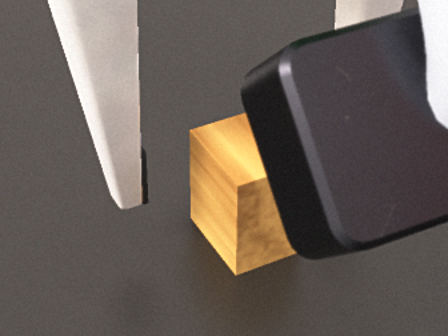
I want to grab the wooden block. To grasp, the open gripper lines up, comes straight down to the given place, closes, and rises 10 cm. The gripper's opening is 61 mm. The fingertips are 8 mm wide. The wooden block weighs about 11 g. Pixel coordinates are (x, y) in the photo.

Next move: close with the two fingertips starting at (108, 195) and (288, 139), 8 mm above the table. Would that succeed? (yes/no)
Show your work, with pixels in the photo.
Way in: clear.
Between the pads: nothing. They close 7 mm to the side of it.
Answer: no
